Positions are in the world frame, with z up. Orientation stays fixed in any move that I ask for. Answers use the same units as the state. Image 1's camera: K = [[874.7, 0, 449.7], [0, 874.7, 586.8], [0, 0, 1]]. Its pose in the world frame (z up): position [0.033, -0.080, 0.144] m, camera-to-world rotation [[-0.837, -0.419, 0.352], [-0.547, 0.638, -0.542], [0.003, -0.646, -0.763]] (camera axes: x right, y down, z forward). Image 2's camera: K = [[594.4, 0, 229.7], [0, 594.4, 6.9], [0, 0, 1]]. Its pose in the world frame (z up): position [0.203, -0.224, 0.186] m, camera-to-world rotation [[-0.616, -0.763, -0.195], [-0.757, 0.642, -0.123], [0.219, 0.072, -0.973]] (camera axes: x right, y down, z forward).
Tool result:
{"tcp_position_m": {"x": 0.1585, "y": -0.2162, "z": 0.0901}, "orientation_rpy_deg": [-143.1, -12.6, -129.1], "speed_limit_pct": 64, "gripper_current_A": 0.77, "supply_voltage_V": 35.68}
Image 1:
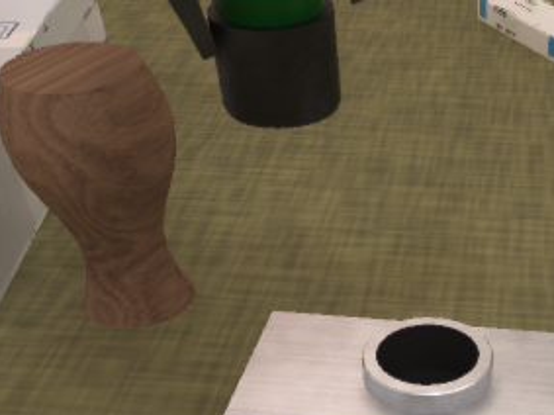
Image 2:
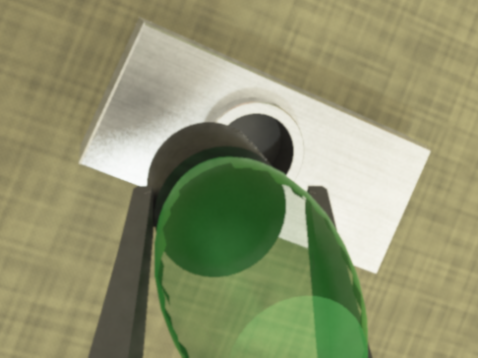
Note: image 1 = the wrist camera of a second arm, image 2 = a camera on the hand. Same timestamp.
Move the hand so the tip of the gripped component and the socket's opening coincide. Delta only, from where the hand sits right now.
{"x": -0.0258, "y": -0.0099, "z": -0.0523}
